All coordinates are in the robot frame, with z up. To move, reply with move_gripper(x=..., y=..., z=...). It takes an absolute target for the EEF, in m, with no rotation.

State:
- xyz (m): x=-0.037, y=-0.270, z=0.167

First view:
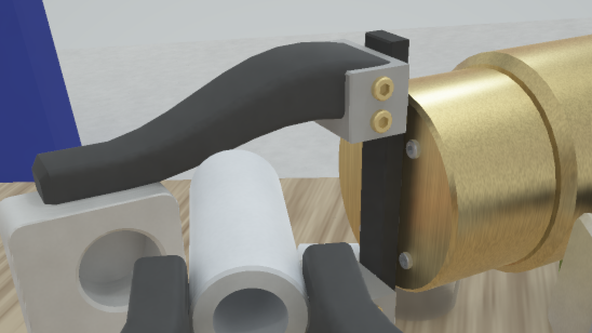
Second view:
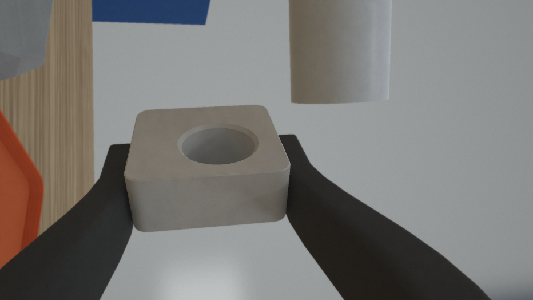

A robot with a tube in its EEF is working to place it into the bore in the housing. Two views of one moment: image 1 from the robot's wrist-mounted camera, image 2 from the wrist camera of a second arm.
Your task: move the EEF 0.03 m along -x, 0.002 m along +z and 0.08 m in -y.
move_gripper(x=-0.067, y=-0.350, z=0.169)
